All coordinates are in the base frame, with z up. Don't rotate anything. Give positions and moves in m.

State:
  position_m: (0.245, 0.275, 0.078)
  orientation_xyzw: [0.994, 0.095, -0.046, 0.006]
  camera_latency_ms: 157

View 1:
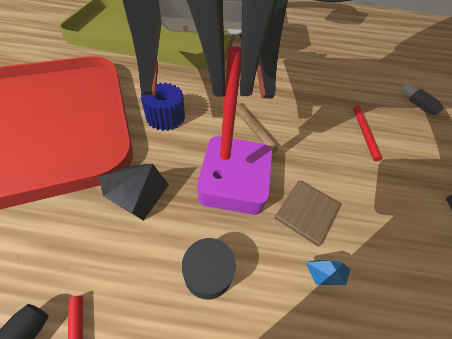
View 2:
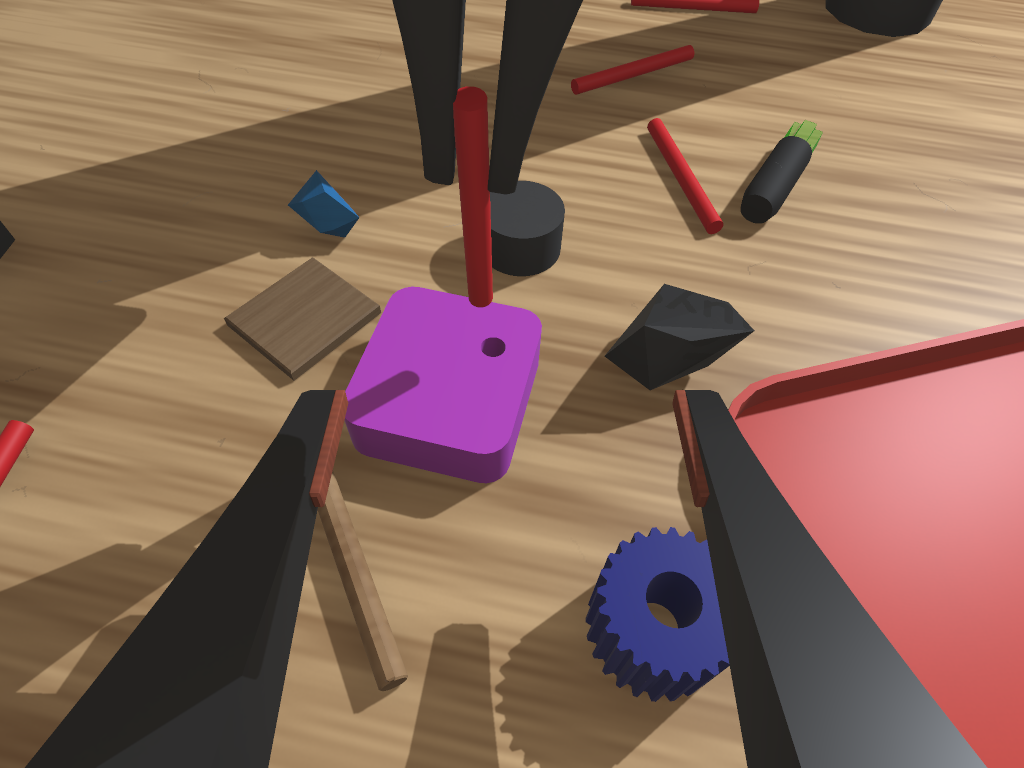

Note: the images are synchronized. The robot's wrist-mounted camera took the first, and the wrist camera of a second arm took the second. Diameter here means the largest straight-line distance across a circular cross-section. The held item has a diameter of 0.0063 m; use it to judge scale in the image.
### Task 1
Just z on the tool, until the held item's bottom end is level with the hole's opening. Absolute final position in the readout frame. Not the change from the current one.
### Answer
(0.245, 0.275, 0.058)
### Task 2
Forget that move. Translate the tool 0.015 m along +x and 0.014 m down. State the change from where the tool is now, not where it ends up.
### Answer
(0.015, 0.000, -0.014)
